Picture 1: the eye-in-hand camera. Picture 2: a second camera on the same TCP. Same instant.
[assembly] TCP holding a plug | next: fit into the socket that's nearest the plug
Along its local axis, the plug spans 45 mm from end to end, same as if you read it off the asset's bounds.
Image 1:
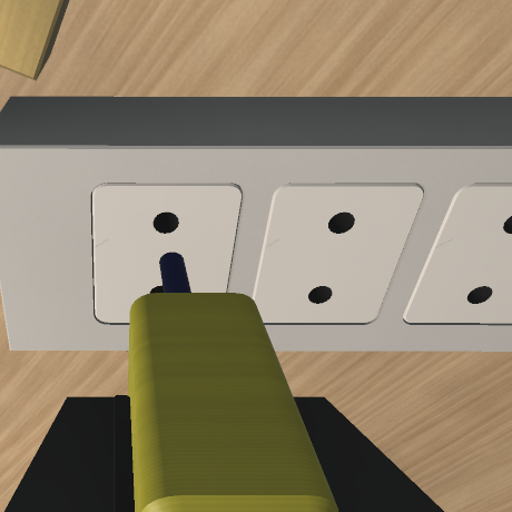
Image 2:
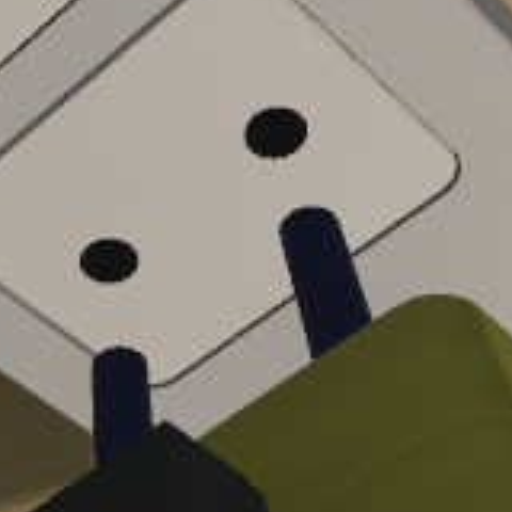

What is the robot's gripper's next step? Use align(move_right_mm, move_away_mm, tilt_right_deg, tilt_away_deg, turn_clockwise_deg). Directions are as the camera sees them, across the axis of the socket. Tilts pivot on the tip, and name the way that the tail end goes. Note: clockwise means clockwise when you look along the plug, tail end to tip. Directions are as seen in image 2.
align(-0.3, -0.1, 0, 0, 0)
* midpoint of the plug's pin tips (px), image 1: (168, 300)
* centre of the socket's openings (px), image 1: (163, 260)
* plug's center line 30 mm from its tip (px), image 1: (194, 468)
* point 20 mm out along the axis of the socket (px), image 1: (175, 335)
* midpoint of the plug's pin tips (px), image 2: (209, 296)
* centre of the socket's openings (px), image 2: (189, 199)
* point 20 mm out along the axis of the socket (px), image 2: (219, 385)
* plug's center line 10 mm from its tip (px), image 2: (227, 402)
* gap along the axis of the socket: 11 mm
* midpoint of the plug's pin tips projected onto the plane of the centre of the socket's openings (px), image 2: (193, 199)
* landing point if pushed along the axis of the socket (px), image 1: (161, 261)
